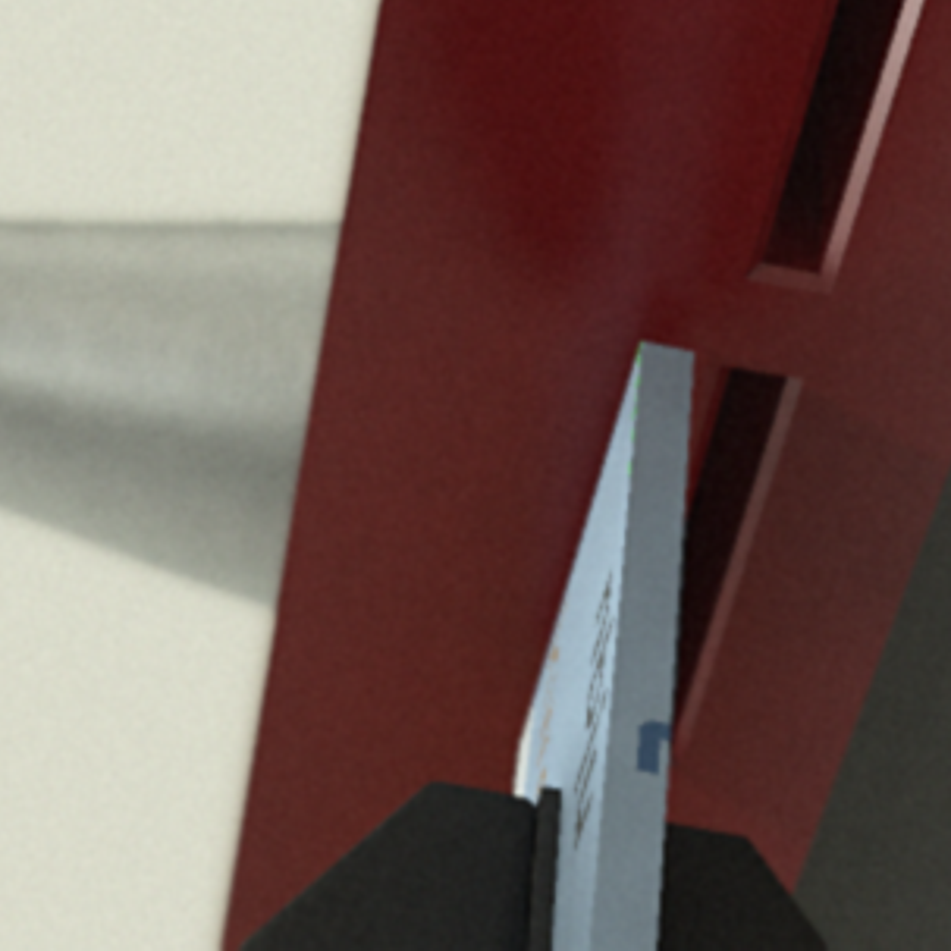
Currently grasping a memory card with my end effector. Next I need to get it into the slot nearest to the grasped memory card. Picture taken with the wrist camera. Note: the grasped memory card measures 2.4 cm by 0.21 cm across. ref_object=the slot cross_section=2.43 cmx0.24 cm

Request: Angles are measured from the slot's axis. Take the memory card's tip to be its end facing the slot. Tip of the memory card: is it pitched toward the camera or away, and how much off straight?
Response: Away, 3°
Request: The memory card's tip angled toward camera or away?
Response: away
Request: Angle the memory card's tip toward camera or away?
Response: toward
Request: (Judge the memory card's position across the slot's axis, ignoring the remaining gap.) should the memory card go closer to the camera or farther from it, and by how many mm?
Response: farther from the camera, 3 mm
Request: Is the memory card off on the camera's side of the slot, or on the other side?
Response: the camera's side
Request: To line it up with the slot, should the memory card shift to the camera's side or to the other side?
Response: the other side
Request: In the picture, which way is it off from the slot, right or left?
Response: left
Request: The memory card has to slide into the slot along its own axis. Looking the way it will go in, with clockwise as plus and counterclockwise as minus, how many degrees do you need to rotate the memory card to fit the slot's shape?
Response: -2°
